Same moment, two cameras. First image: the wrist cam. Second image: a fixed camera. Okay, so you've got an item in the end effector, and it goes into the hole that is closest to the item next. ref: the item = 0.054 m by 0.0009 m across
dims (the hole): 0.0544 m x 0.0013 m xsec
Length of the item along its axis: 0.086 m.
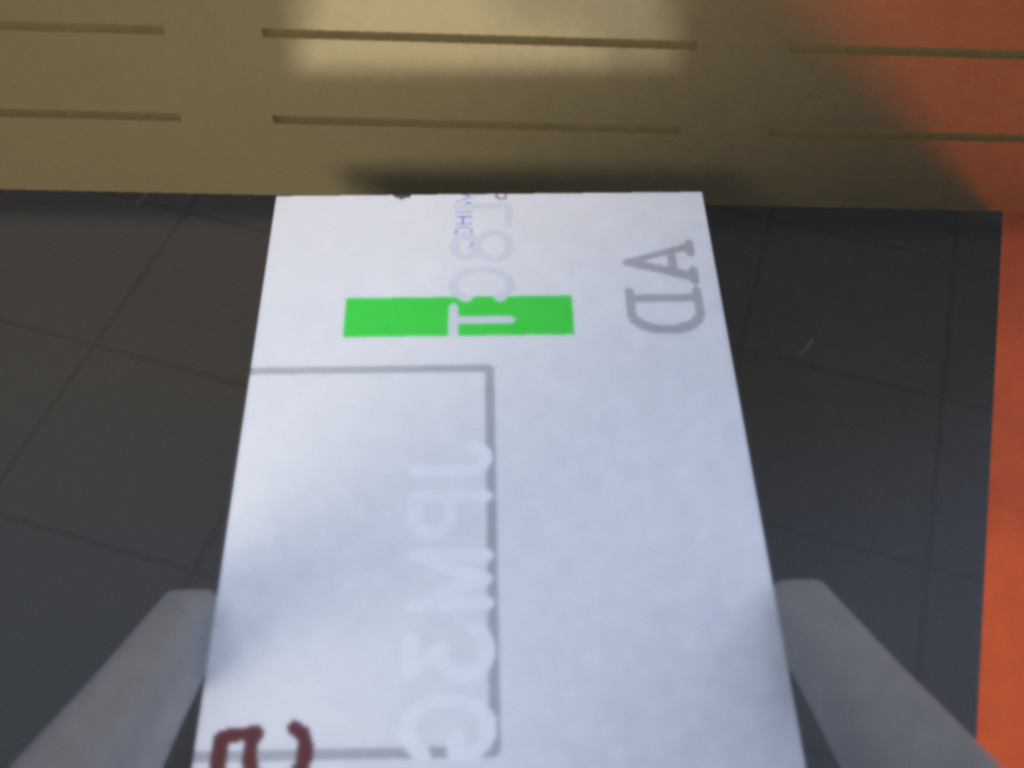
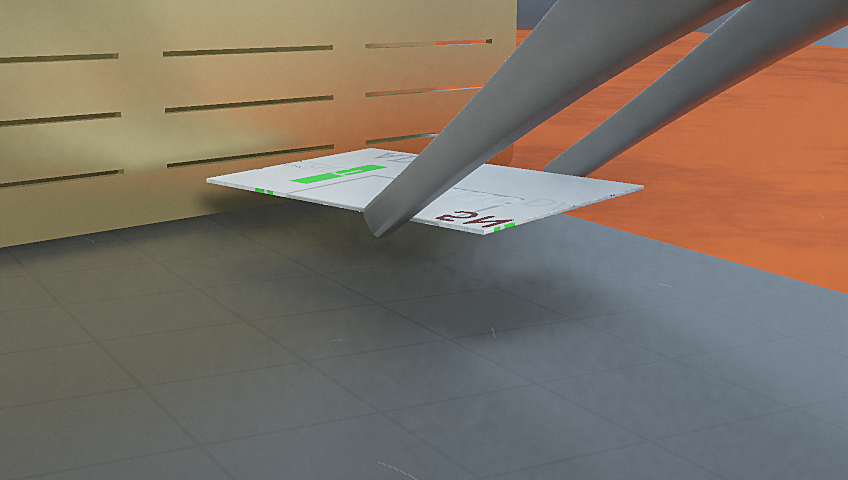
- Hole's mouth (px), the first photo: (478, 124)
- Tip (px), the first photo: (489, 195)
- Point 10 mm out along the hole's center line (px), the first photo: (478, 174)
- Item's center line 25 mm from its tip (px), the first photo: (492, 342)
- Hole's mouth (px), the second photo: (255, 155)
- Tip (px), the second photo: (293, 163)
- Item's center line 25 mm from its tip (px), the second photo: (362, 175)
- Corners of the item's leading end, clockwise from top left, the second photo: (210, 177), (366, 148), (366, 151), (211, 181)
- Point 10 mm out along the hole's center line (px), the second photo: (281, 159)
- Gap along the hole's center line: 13.2 mm
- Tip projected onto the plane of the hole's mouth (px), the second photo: (260, 158)
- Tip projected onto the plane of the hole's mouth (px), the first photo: (488, 129)
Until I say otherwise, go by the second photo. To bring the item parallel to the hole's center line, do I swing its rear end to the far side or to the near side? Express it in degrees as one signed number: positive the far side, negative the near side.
0
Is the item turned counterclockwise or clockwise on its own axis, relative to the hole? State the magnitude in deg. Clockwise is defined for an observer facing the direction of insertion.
2° counterclockwise
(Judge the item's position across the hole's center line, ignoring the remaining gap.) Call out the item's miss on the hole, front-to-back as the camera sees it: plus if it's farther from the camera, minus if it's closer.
+1.6 mm
